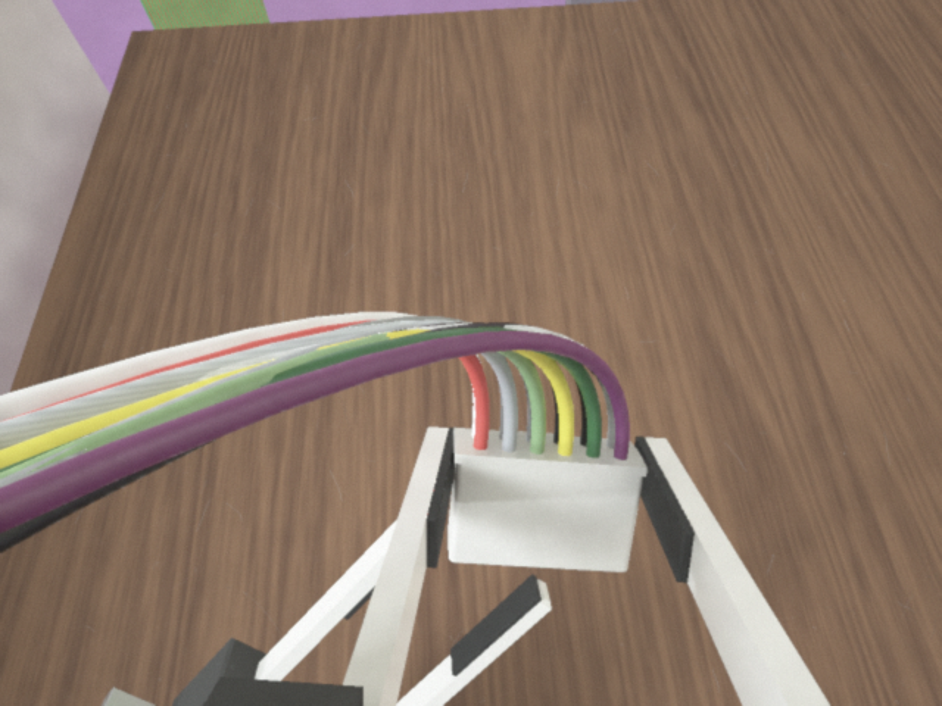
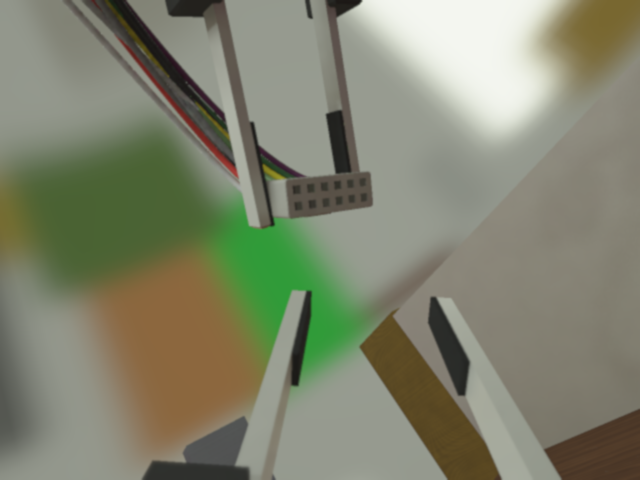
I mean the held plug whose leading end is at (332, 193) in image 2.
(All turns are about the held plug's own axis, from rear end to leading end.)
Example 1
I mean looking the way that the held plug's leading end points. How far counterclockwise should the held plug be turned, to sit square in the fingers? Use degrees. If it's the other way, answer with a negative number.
-6
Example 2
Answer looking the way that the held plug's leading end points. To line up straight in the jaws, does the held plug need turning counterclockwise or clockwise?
clockwise
